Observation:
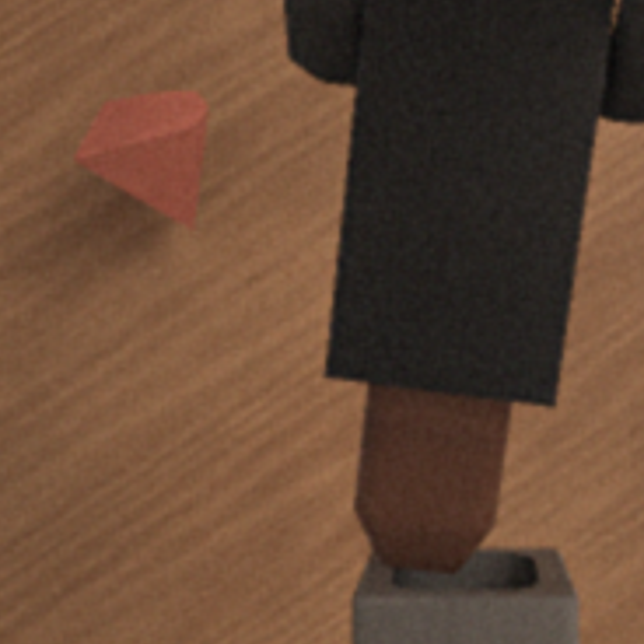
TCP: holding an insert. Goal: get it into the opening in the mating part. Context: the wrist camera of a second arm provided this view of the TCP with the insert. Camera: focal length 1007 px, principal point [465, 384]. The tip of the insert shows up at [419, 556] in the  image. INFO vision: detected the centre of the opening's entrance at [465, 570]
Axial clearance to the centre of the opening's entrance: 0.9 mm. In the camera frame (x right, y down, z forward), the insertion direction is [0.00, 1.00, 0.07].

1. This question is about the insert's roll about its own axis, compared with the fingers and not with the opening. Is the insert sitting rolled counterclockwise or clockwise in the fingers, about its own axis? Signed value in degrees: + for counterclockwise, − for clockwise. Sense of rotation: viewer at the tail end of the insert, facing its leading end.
0

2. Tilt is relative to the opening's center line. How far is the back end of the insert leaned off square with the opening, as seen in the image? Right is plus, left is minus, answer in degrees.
7°

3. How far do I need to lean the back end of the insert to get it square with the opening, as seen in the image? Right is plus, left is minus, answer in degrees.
-7°

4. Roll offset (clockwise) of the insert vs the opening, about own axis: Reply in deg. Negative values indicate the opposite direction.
0

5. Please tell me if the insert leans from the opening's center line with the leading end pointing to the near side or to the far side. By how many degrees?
6 deg to the far side

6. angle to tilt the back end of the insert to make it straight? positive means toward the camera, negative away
-6°

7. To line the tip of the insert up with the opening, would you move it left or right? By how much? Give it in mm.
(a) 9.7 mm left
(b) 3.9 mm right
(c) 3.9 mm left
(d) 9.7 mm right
b

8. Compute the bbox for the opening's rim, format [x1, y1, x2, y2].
[387, 553, 543, 589]

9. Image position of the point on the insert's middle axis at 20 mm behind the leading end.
[448, 327]

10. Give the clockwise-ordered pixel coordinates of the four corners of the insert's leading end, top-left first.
[382, 538], [460, 548], [459, 575], [375, 565]

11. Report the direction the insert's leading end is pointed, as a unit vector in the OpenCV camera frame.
[-0.13, 0.98, 0.17]

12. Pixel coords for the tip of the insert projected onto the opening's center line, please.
[465, 559]
